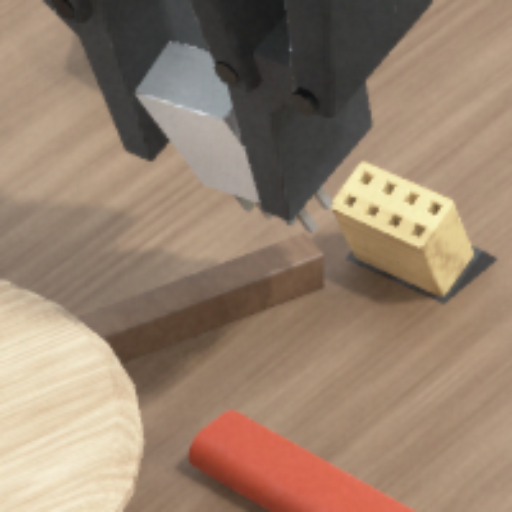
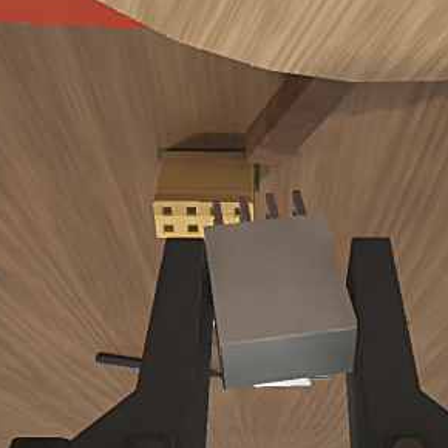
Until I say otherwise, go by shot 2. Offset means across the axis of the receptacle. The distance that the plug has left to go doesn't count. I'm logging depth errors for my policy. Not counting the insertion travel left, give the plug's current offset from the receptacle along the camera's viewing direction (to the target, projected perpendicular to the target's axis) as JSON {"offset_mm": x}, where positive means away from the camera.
{"offset_mm": -13.1}
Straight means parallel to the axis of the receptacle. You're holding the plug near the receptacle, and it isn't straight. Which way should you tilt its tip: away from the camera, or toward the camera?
toward
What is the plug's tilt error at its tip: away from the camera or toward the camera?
The tip is off by 3° away from the camera.
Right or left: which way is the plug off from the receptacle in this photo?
It's off to the right.
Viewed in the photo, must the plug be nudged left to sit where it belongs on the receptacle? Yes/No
Yes
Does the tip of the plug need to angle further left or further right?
Further right
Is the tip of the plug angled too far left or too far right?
Too far left
